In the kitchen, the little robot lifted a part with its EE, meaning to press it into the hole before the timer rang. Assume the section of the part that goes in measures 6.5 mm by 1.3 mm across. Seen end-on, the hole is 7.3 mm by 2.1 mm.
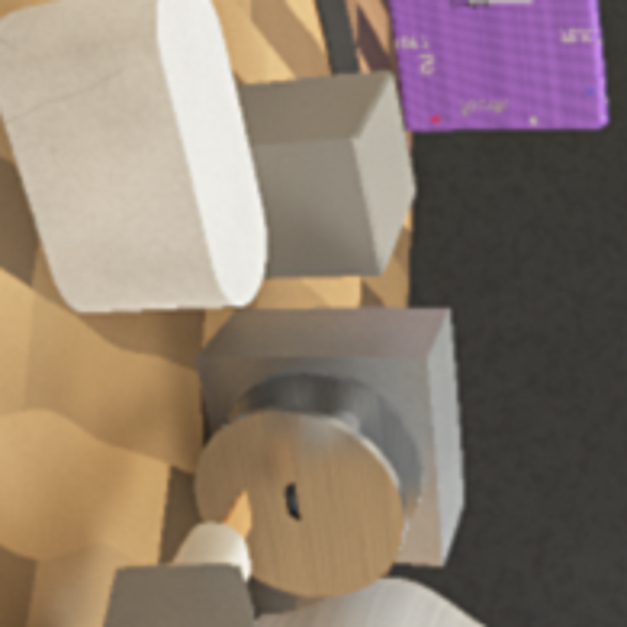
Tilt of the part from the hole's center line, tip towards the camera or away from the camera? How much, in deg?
away, 2 deg
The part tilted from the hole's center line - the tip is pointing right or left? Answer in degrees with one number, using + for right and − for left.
-3
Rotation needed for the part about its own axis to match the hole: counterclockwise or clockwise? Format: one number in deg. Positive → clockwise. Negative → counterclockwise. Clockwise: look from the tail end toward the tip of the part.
0
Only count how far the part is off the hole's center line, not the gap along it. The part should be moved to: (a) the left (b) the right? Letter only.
b
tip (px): (245, 504)
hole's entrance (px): (291, 501)
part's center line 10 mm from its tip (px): (225, 542)
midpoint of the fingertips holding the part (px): (180, 612)
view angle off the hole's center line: 38 deg
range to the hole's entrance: 16.2 cm
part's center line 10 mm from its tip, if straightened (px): (222, 541)
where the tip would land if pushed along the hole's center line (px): (256, 486)
